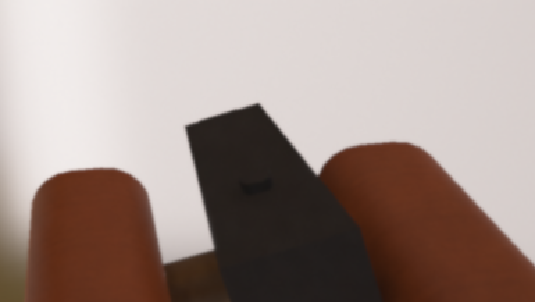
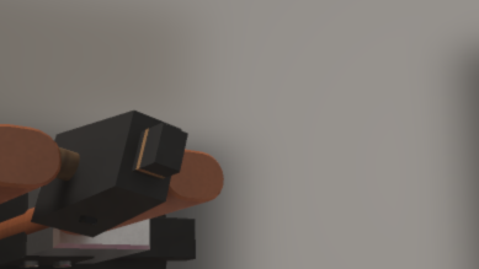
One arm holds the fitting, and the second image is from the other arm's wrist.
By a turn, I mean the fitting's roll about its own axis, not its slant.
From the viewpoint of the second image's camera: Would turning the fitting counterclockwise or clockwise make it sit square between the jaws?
counterclockwise
